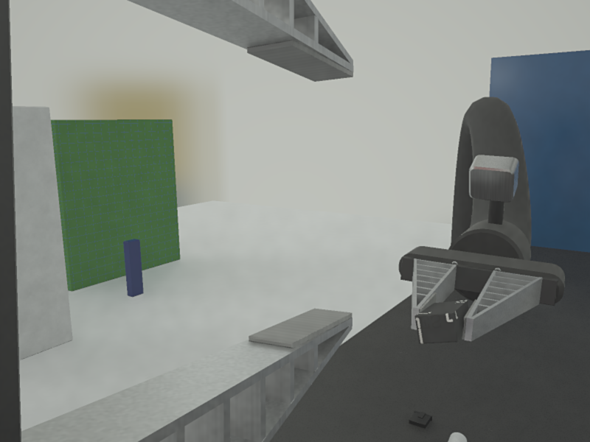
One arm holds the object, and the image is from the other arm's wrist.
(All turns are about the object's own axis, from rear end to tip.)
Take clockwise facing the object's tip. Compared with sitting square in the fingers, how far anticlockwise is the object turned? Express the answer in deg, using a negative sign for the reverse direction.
+15.5
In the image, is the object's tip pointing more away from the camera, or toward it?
Toward
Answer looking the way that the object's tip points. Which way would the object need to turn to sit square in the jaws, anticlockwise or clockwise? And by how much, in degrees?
15.5 degrees anticlockwise
